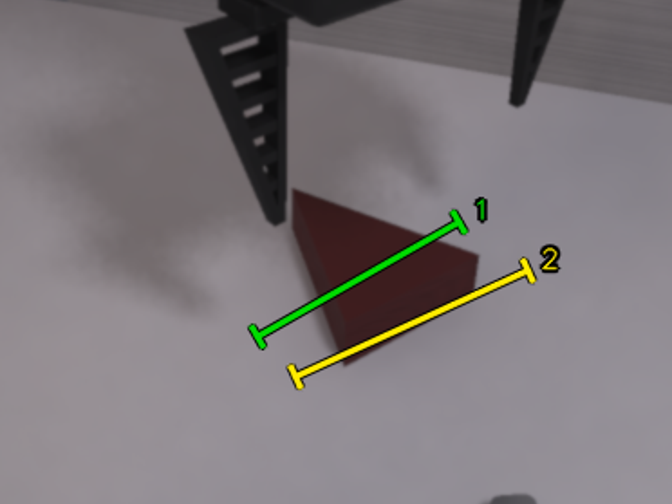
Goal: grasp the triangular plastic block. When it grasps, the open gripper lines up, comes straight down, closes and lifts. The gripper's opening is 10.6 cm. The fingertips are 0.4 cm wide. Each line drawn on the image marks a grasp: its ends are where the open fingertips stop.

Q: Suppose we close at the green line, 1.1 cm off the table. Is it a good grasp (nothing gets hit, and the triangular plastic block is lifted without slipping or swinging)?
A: Yes.
